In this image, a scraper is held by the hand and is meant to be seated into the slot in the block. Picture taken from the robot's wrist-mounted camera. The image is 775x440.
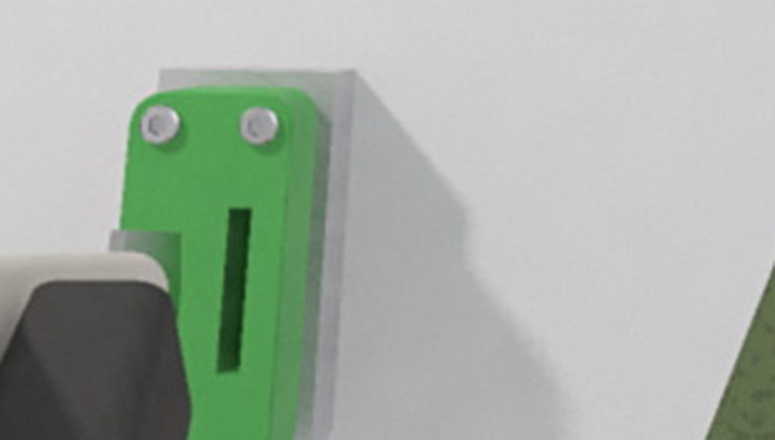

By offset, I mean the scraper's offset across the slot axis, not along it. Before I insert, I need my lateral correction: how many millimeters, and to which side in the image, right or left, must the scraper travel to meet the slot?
2.9 mm, right
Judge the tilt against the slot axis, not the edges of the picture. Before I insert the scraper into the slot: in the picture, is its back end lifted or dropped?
Lifted
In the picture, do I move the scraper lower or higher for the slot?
Move it lower in the picture.
